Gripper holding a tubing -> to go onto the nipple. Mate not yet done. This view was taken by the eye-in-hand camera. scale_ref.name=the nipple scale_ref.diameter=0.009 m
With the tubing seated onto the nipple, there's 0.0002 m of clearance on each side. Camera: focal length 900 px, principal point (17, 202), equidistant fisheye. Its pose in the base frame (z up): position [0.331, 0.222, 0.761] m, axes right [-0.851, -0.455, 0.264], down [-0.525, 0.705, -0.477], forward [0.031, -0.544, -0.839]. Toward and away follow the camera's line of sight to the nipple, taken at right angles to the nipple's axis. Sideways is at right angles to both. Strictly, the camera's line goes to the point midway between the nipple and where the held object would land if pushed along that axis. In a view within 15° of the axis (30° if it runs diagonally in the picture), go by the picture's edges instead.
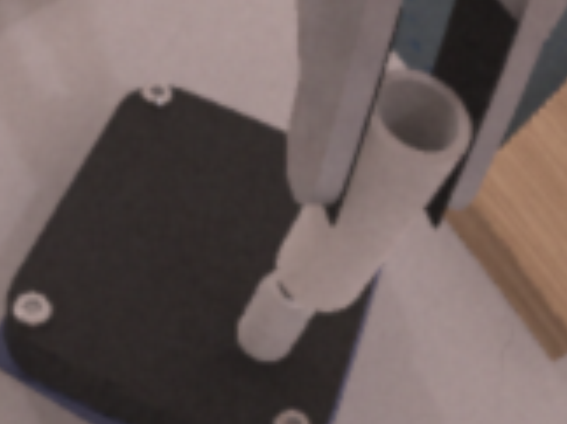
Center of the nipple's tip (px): (293, 286)
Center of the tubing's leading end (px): (319, 271)
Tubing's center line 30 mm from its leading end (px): (402, 140)
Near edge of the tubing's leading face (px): (299, 304)
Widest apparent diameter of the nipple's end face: 49 px
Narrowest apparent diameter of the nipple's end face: 40 px
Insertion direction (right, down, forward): [-0.05, 0.59, 0.81]
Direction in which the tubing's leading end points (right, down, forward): [-0.02, 0.52, 0.85]
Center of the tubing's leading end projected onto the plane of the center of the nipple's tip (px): (301, 300)
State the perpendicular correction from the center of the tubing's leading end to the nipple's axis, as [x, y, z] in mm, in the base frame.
[1.7, -1.7, -0.4]
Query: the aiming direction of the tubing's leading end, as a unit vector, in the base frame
[-0.23, -0.08, -0.97]
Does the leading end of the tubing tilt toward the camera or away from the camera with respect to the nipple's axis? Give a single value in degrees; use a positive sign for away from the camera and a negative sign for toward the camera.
5
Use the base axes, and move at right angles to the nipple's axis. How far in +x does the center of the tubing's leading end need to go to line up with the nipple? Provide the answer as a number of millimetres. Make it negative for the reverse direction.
1.7
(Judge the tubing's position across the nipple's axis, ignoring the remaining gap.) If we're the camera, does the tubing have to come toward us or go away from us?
away from us
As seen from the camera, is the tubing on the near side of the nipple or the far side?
near
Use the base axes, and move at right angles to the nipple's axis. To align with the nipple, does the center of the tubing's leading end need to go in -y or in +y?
-y
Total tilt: 5°
